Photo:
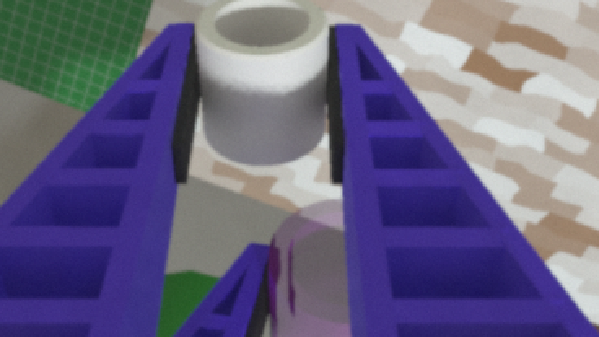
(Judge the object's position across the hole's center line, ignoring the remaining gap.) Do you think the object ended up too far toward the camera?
No

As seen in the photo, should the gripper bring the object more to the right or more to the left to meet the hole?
It should bring it more to the right.

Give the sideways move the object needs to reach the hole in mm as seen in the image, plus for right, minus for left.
+17.7 mm
